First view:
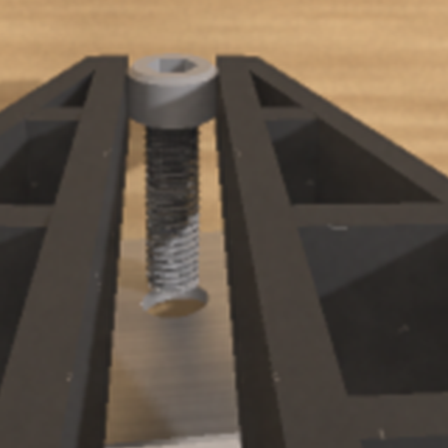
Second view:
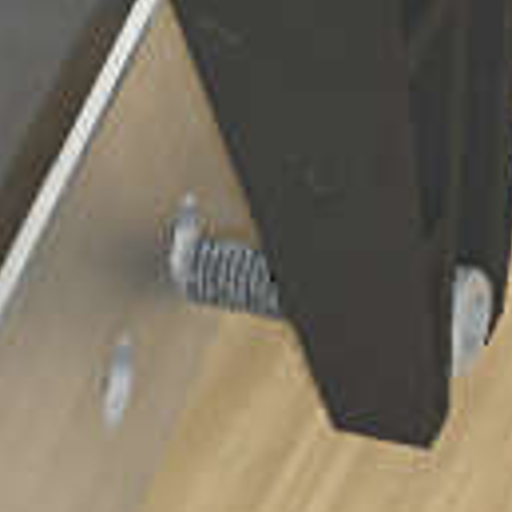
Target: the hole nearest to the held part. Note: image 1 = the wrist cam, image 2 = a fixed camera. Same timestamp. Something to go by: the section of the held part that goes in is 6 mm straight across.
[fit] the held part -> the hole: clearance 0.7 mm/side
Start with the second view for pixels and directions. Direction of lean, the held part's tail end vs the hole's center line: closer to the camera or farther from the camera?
closer
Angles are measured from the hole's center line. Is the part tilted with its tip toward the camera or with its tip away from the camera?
It's tilted 5° with its tip away from the camera.
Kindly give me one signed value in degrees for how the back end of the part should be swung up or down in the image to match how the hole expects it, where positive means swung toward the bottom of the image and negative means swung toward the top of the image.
-4°
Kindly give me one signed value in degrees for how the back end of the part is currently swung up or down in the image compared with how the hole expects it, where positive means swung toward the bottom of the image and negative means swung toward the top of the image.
+4°
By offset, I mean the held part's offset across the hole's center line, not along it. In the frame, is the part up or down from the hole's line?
It's down from the line in the frame.
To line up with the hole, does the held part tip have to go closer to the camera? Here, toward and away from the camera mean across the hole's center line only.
yes
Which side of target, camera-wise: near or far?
Far.
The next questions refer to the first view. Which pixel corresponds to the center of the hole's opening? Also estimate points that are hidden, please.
(175, 300)
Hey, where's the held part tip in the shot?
(172, 281)
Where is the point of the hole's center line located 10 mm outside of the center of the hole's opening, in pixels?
(165, 217)
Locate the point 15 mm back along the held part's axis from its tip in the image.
(172, 156)
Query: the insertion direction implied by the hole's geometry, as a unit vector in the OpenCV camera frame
[0.10, 0.94, 0.32]
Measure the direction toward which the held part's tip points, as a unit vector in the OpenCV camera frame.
[0.00, 0.94, 0.33]
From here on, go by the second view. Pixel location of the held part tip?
(192, 268)
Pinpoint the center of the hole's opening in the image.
(184, 237)
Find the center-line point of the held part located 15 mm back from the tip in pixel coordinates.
(359, 302)
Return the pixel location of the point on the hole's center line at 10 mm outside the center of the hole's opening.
(299, 252)
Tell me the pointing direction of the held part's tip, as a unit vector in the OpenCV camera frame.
[-0.94, -0.17, 0.31]
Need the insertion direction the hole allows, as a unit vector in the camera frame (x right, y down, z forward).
[-0.97, -0.12, 0.23]
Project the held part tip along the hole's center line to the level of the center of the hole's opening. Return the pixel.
(187, 267)
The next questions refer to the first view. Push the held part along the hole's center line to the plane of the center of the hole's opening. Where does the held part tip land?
(172, 284)
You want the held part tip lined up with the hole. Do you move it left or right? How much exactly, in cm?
0.01 cm right
